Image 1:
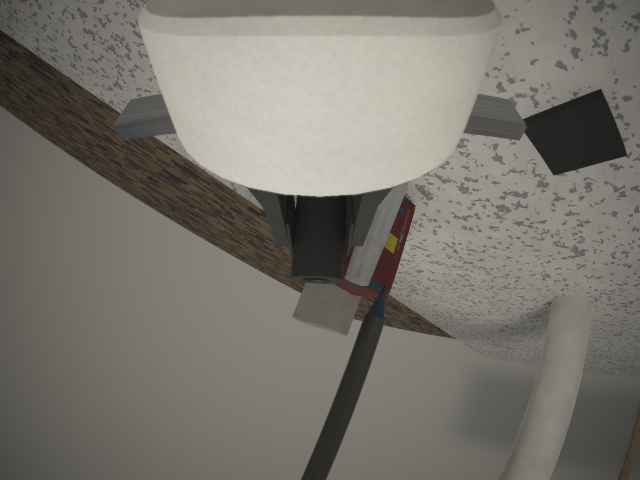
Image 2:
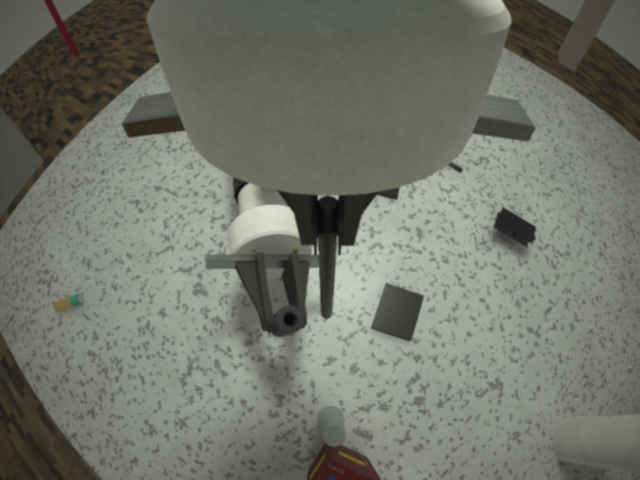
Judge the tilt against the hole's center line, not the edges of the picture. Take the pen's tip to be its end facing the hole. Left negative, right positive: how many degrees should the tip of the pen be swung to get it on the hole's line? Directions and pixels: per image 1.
-16.4°
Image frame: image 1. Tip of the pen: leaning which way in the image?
Right
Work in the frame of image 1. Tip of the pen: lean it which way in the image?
Left
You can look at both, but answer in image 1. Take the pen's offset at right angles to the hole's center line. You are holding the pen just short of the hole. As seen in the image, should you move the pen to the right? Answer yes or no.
No
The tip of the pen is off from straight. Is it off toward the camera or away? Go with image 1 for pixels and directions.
away
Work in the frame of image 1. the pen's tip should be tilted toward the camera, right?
yes
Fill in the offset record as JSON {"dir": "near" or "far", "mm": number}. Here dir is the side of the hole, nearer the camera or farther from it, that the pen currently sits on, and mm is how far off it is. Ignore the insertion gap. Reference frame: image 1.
{"dir": "far", "mm": 5}
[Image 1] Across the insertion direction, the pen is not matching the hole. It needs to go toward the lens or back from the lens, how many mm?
Toward the lens, 5 mm.
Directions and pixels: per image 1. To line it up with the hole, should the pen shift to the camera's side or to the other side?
the camera's side
